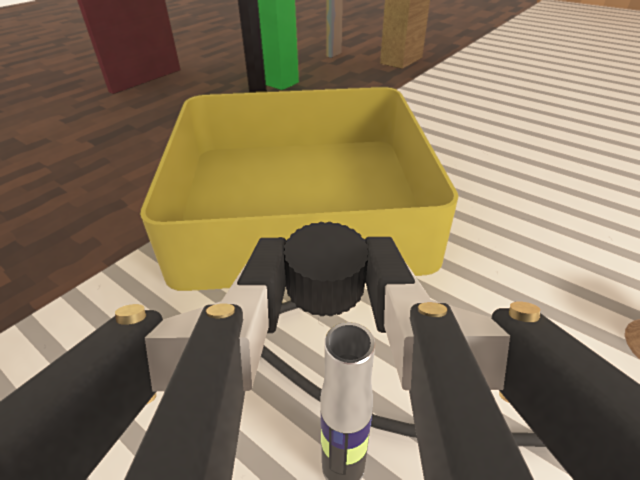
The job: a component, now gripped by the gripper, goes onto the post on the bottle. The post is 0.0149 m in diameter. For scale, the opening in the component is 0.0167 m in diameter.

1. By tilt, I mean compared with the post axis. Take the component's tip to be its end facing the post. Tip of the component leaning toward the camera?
No
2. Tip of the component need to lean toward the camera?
Yes
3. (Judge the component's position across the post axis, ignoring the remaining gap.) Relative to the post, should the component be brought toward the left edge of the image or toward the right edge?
It should be brought toward the right edge.
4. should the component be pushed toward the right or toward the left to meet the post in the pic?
toward the right
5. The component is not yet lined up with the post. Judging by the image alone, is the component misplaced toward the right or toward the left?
Toward the left
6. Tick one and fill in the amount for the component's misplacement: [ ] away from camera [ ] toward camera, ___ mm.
Away from camera, 7 mm
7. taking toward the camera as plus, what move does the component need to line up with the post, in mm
+7 mm
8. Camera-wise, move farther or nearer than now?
Nearer
